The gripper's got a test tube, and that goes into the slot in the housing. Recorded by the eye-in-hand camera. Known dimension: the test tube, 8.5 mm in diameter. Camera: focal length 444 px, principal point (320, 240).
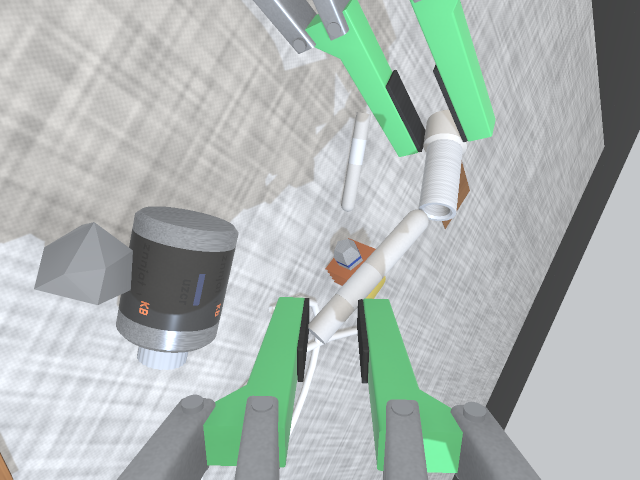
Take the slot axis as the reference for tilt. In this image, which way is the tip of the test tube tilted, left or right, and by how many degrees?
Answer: Right, 30 degrees
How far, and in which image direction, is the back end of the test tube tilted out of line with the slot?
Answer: 30° to the left
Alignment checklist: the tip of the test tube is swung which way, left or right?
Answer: right
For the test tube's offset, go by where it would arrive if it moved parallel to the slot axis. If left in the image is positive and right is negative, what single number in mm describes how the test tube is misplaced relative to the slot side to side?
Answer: +4.6 mm
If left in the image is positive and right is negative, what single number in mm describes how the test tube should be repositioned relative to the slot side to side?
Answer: -4.6 mm
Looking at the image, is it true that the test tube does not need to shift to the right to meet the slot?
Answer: No
